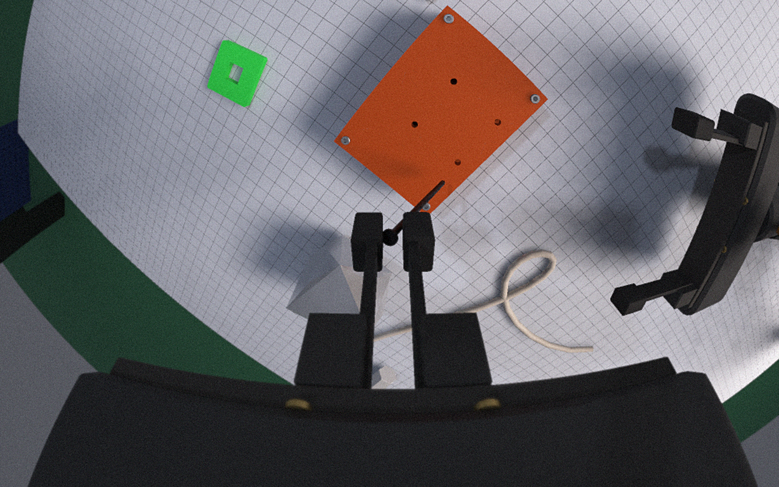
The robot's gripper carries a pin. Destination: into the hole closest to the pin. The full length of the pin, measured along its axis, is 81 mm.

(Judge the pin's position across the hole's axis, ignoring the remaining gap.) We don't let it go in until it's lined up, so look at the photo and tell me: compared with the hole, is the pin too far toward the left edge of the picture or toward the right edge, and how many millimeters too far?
Toward the left edge, 7.5 mm
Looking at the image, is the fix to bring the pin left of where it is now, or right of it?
The fix is to bring it right.
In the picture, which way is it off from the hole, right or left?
left
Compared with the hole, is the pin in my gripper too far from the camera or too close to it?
It's too far from the camera.
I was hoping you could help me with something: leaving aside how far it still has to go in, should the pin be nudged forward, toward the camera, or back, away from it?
forward
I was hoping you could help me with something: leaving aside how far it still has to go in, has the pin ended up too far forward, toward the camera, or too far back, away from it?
back
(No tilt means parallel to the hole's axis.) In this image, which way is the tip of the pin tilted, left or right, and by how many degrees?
Right, 12 degrees
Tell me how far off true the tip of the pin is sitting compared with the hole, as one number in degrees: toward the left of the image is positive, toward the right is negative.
-12°
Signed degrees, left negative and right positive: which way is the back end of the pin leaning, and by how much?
-12°
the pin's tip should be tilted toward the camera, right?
yes
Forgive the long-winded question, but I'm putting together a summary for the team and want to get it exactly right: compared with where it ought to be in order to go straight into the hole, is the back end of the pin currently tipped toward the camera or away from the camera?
Toward
